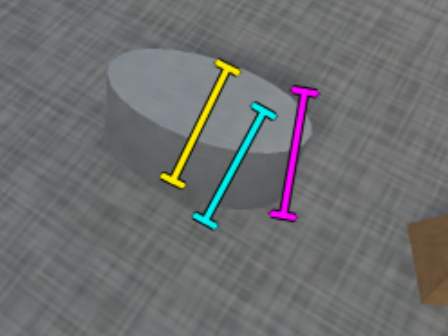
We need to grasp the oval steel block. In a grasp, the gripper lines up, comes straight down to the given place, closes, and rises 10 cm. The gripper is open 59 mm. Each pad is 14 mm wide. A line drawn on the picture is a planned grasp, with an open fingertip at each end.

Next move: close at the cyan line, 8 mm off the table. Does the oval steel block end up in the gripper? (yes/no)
yes
